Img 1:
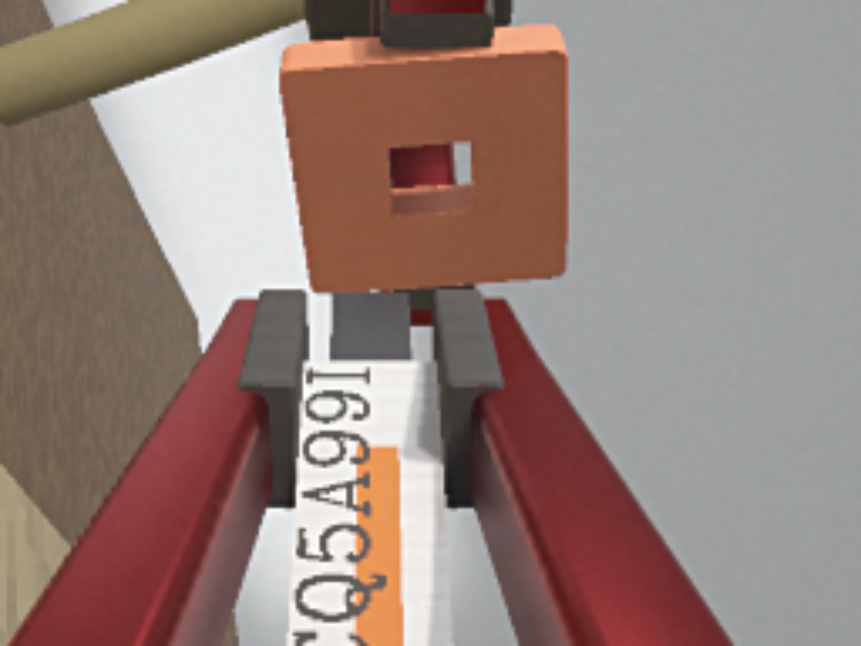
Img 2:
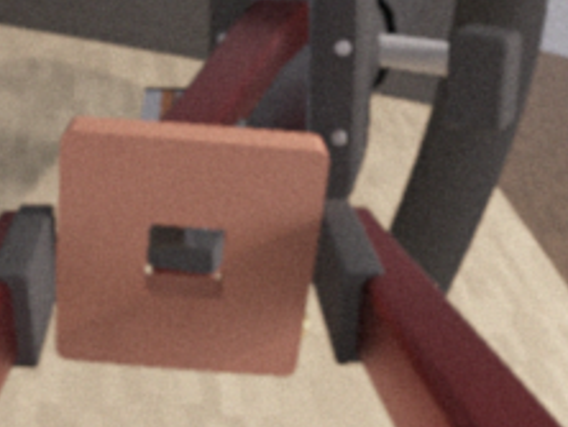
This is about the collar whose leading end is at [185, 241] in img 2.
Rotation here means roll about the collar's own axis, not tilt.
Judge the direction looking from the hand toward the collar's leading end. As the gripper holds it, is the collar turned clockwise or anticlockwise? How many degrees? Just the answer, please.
Clockwise, 5.1 degrees

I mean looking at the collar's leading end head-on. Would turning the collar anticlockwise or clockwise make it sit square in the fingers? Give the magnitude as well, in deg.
Clockwise, 5.1 degrees

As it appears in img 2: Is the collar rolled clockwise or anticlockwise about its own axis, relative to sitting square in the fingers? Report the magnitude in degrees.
Clockwise, 5.1 degrees
